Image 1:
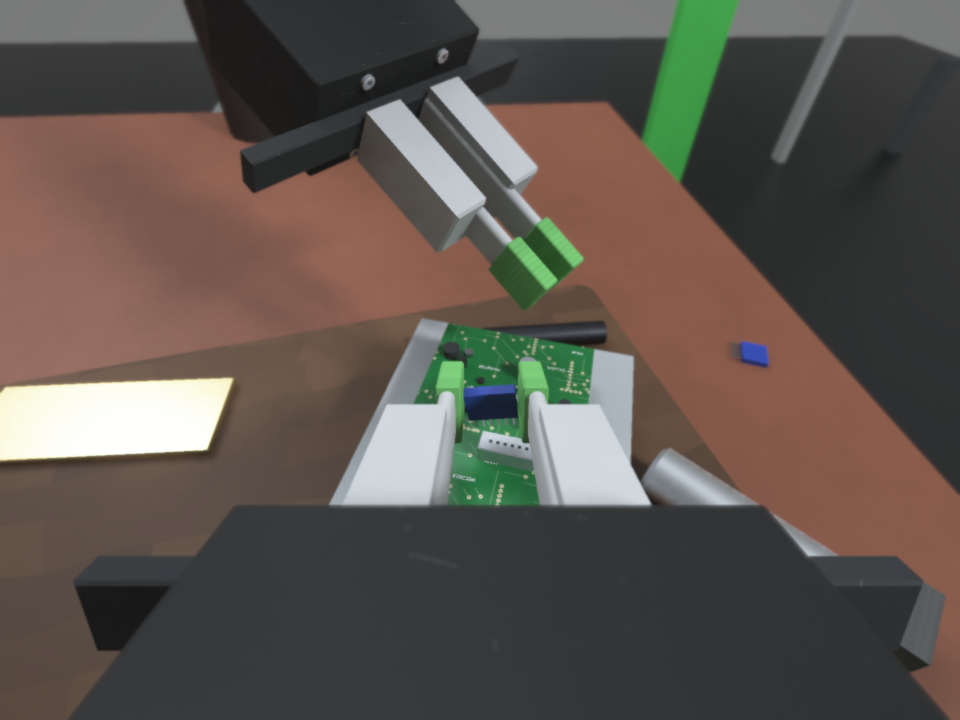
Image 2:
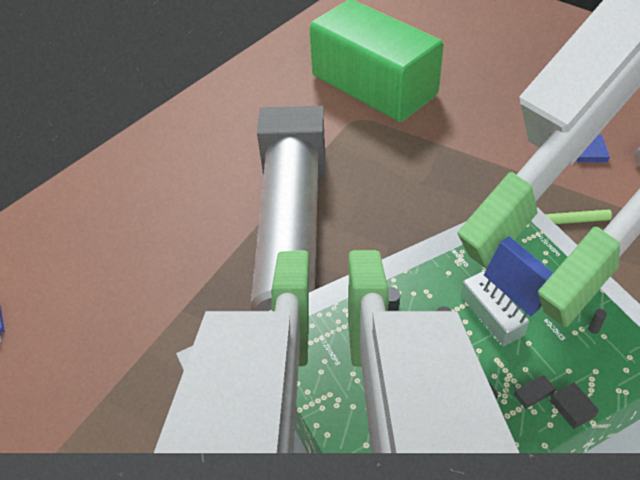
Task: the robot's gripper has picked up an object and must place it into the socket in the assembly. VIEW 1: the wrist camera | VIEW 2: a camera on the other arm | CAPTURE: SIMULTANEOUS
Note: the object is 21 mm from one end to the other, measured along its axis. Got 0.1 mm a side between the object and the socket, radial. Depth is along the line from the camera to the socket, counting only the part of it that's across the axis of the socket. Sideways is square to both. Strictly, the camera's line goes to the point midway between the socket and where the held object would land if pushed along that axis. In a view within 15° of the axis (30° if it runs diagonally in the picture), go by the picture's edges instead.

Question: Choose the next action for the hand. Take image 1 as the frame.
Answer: Tilt the object's tail end 7° to the right and 6° further from the camera, pivoting on its tip. Twist it 13° clockwise, as seen from its tail end. Move the object 5 mm to the right and 4 mm nearer to the camera. Then guide it straight in.
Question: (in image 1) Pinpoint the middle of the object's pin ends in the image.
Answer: (495, 424)
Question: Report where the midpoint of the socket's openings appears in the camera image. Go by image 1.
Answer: (508, 444)
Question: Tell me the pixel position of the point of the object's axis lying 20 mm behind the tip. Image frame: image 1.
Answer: (489, 391)
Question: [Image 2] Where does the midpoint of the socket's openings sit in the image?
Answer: (495, 299)
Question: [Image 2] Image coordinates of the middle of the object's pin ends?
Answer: (502, 305)
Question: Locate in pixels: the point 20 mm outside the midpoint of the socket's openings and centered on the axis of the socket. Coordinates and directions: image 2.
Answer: (506, 254)
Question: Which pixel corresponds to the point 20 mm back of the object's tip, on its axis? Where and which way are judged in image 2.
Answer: (529, 261)
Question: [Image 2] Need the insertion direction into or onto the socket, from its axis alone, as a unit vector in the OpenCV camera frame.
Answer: [0.05, 0.65, 0.75]
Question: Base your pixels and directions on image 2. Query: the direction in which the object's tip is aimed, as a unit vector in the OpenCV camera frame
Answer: [-0.12, 0.62, 0.78]
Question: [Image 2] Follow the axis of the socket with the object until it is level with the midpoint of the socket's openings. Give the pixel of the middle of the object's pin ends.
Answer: (499, 318)
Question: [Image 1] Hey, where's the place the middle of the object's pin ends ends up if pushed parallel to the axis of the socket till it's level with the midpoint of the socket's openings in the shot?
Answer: (494, 434)
